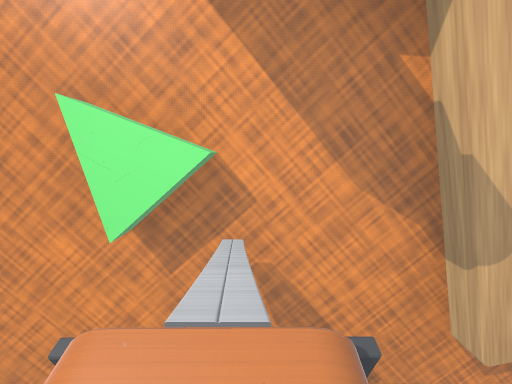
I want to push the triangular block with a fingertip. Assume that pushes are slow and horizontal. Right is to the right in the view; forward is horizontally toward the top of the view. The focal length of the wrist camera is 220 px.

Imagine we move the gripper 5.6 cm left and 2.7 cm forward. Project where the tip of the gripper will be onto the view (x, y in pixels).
[124, 195]

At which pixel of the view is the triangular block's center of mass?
[136, 164]

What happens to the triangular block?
It slides, and turns clockwise by about 30° (seen from above).
